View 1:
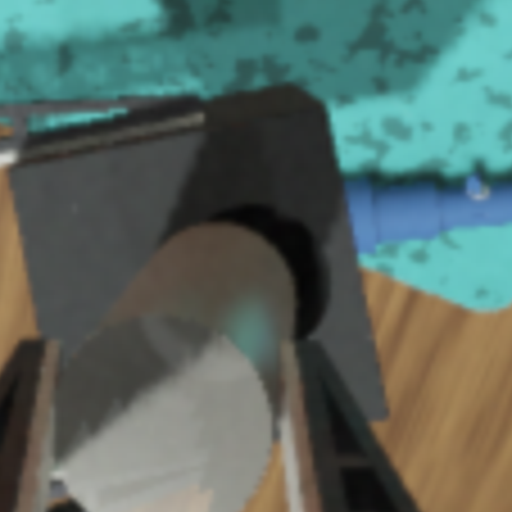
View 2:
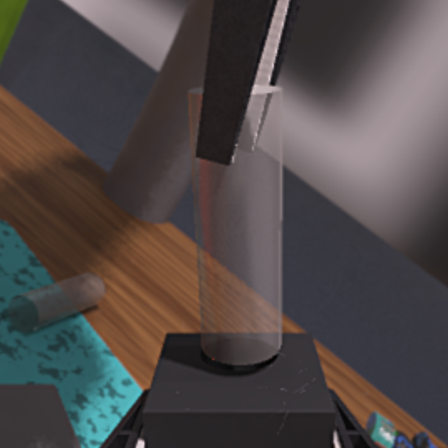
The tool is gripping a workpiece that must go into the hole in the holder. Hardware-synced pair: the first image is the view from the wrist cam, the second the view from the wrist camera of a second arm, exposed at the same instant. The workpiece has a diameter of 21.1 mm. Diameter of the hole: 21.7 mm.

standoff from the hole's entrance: 4.4 mm
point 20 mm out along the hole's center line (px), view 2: (239, 285)
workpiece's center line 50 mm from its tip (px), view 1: (178, 387)
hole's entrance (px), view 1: (253, 283)
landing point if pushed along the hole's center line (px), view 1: (216, 295)
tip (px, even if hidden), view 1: (217, 300)
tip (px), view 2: (241, 346)
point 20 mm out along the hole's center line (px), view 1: (261, 310)
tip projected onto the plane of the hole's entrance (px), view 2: (241, 361)
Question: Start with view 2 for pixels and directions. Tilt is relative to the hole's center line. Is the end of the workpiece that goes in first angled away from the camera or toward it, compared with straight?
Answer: away
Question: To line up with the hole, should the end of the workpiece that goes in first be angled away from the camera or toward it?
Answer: toward
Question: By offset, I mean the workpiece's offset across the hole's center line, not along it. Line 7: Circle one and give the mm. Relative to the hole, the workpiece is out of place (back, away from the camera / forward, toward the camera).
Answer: Forward, toward the camera, 5.2 mm
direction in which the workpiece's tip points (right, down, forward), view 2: [0.02, 0.92, 0.39]
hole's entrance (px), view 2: (239, 353)
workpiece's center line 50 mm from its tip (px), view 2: (237, 161)
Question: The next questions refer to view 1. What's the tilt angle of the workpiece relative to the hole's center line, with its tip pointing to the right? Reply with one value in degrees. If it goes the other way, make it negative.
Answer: 6
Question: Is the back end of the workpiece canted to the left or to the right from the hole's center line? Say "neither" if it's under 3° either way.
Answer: left
